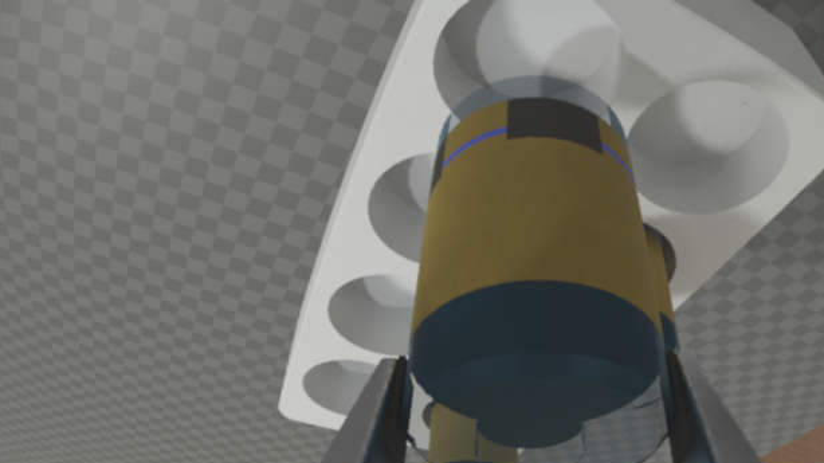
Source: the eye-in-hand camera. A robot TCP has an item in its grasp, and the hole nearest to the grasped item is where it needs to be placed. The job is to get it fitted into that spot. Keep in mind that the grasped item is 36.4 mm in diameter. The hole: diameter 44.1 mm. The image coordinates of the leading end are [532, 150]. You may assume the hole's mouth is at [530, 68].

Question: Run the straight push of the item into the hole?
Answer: Yes. It's lined up and straight, so slide it straight in.
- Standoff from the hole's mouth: 30.1 mm
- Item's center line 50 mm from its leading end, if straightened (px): [536, 364]
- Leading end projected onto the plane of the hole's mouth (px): [530, 74]
